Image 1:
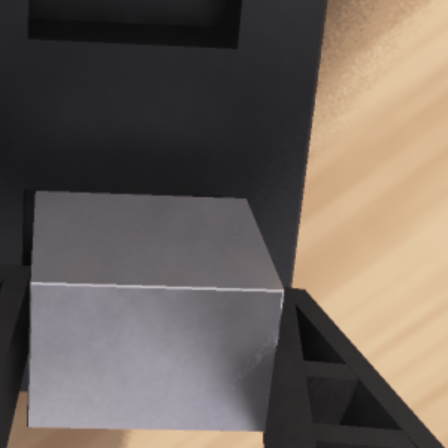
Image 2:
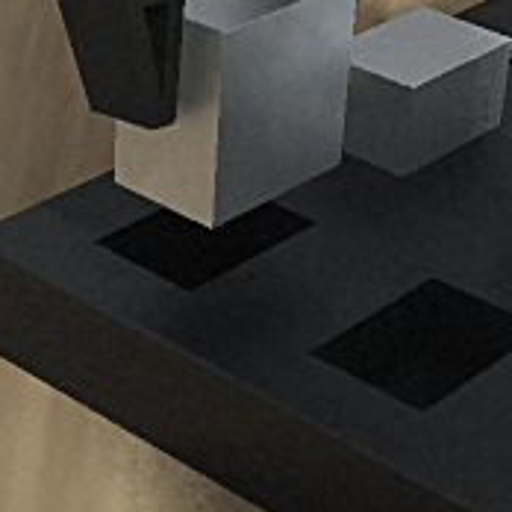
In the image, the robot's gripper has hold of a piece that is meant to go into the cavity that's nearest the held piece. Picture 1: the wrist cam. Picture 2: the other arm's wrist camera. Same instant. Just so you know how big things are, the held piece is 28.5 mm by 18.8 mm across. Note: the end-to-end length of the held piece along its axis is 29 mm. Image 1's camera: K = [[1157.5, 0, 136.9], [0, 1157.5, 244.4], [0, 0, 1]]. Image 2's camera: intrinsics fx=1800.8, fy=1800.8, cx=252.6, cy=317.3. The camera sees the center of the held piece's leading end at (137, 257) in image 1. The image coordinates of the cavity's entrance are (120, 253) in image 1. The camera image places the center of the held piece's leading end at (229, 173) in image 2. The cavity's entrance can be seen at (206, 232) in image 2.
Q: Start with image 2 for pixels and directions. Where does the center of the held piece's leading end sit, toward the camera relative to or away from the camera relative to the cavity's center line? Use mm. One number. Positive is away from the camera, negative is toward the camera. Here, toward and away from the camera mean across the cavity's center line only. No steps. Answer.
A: -4.2

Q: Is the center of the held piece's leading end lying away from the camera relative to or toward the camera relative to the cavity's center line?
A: toward

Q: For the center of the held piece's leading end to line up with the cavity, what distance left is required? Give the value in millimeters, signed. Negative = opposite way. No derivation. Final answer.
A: 2.8

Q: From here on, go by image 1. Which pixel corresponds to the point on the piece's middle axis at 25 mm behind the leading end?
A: (150, 343)

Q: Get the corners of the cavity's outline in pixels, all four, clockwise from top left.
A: (23, 188), (223, 196), (211, 314), (20, 309)

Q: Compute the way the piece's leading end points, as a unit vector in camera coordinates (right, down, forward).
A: [-0.06, -0.39, 0.92]

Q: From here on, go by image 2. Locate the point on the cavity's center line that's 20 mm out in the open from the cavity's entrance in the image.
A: (213, 112)

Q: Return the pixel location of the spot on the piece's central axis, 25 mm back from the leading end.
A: (239, 13)

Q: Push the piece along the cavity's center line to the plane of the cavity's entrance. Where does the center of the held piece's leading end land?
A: (224, 247)

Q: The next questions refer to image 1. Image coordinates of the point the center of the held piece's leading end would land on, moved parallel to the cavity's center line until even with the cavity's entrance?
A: (132, 224)
